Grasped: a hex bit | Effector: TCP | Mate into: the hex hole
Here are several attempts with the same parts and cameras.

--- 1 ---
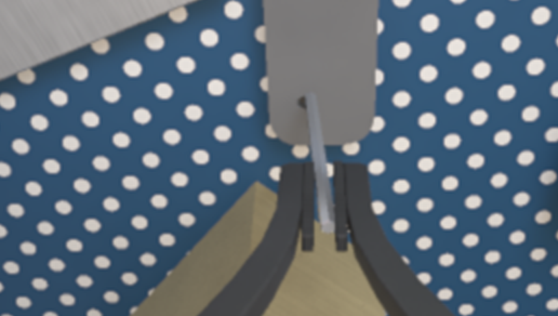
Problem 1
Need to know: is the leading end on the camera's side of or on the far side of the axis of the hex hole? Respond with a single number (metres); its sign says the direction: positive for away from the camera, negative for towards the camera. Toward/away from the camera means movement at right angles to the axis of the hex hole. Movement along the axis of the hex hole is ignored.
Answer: -0.0024

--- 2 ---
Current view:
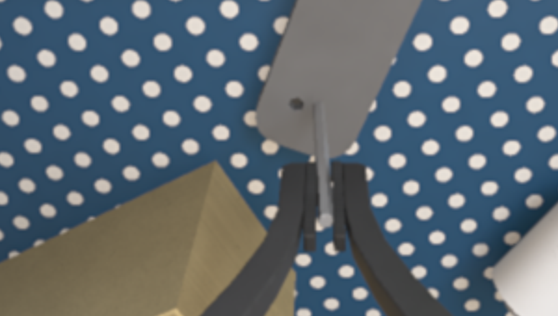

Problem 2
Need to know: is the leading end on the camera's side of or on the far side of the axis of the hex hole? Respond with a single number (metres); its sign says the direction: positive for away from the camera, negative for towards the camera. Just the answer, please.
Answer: -0.0003

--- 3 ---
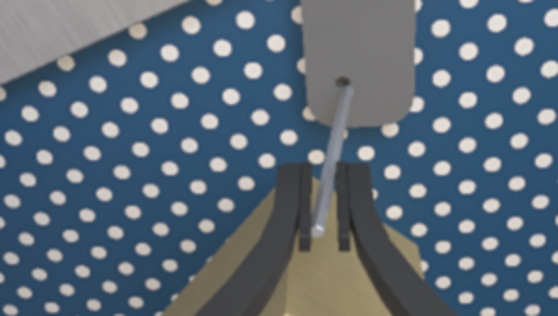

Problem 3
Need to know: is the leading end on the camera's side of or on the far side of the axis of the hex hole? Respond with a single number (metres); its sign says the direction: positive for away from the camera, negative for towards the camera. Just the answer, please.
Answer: 0.0010
